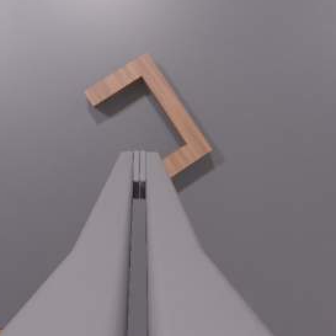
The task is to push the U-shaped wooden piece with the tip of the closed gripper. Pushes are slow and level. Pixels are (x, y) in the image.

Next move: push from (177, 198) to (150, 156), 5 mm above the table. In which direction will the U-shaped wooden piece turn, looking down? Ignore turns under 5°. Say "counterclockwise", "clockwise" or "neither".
clockwise
